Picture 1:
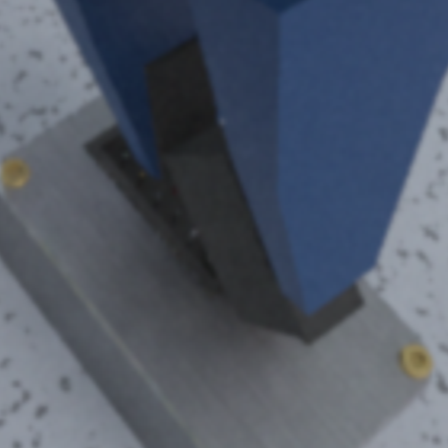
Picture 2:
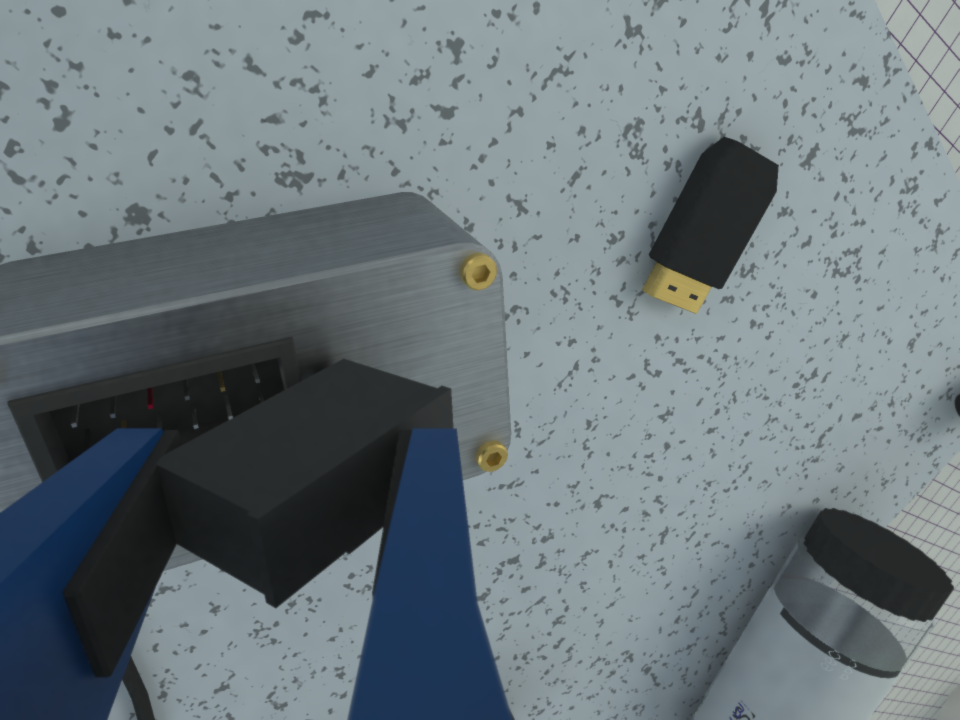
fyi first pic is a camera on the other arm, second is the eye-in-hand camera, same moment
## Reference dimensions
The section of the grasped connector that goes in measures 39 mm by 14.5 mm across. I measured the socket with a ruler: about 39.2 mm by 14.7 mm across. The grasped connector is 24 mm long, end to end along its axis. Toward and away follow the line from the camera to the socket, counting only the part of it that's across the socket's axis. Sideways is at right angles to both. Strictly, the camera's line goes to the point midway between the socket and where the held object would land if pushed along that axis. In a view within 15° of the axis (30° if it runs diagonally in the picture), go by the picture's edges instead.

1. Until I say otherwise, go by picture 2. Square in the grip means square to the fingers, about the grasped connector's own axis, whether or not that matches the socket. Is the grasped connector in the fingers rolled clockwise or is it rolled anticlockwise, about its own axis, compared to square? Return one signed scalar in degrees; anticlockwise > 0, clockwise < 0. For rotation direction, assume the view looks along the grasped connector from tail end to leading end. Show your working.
Across its leading end, its midline runs from [161, 502] to [346, 393]
Square in the fingers, that would run from [159, 496] to [347, 398]
So it's rolled about 3° anticlockwise
Final answer: 3
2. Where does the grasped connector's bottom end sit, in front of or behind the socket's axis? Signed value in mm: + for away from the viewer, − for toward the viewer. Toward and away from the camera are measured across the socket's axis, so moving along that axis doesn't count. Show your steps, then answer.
Picture 2: leading end at [264, 441], socket at [174, 421]
Picture 1: leading end at [225, 221], socket at [179, 193]
Let g be the gap along the axis, d the offset away from picture 2's camera, and s the offset to the right in picture 2
s ≈ 13.5 mm
In picture 2 it looks 4.9 mm out along the axis: 0.5 g + 0.86 d - 0.08 s = 4.9
In picture 1 it looks -1.6 mm out along the axis: 0.45 g - 0.74 d - 0.49 s = -1.6
Solving: g = 11.5 mm, d = 0.2 mm
Final answer: 0.2
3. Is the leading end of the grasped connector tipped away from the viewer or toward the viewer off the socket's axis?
away
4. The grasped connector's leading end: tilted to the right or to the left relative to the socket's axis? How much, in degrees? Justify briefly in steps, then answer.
Leading end at [264, 441]
20 mm back along its center line: [352, 479]
If it were straight, that would be at [284, 513]
The difference has a component of 75.4 px to the right
At about 6.91 px/mm, that's 75.4 / 6.91 = 10.9 mm
Its tail end leans asin(10.9 / 20) = 33° that way, so its leading end points to the left
Final answer: 33 degrees left
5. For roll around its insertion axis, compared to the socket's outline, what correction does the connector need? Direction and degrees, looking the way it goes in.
Counterclockwise 3°
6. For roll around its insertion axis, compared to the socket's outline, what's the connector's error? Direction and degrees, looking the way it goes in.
Clockwise 3°
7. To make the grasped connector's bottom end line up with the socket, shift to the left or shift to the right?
left
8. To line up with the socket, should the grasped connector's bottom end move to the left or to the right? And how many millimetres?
13.5 mm left
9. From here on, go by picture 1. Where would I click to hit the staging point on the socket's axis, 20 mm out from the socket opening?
[195, 152]
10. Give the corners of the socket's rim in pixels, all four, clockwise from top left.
[99, 146], [147, 114], [262, 241], [213, 279]
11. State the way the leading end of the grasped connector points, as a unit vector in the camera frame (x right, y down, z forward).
[-0.37, 0.07, 0.93]
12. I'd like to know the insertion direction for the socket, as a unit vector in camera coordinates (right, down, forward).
[-0.05, 0.53, 0.85]
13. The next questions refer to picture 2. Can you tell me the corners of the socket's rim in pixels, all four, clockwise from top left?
[33, 414], [280, 357], [295, 426], [64, 487]
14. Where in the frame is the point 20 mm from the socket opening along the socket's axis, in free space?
[180, 487]
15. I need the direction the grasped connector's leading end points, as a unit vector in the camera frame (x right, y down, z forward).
[-0.82, -0.23, 0.52]
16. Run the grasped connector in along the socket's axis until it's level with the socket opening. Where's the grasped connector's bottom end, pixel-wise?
[255, 407]
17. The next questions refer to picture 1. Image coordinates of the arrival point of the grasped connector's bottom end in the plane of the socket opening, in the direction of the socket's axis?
[214, 241]
